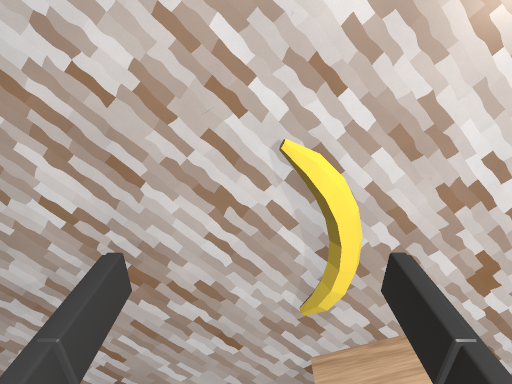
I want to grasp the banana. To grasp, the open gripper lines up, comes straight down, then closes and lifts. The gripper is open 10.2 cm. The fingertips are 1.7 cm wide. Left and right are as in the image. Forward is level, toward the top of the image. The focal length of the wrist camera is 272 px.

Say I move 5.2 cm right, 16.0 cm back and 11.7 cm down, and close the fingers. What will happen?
It slips out as the fingers close.

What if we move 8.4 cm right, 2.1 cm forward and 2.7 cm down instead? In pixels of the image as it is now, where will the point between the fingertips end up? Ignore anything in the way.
[440, 196]

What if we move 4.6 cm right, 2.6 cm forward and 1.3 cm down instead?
[369, 198]

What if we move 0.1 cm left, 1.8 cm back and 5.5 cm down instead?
[255, 234]

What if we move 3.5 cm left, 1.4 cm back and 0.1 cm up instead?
[172, 299]

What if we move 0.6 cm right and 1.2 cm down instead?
[269, 253]

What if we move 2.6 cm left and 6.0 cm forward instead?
[171, 117]

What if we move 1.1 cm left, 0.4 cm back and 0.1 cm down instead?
[229, 278]

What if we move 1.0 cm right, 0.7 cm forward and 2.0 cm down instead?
[277, 230]
